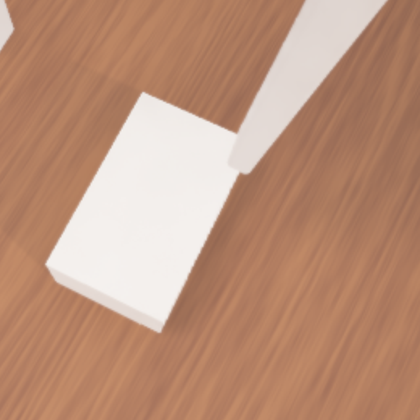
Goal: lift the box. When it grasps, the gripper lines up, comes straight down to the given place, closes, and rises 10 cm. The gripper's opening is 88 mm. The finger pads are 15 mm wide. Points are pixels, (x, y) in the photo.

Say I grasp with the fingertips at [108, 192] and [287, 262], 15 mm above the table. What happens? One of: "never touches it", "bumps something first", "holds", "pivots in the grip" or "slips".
bumps something first
